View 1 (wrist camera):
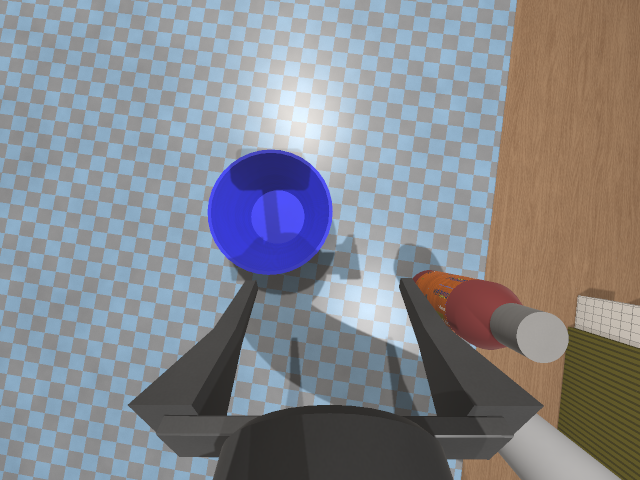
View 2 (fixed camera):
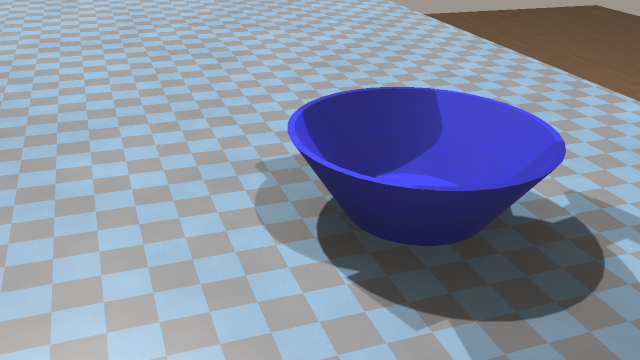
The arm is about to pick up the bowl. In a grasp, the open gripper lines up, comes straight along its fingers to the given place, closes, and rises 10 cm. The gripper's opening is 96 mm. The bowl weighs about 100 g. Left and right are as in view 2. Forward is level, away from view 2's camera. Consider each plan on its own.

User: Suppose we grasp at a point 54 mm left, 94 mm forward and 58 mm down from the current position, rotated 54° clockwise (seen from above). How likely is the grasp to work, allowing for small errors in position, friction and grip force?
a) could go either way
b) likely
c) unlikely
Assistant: c

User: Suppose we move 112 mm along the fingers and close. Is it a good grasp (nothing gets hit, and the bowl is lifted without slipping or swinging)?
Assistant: No

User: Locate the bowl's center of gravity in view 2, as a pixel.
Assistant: [417, 175]
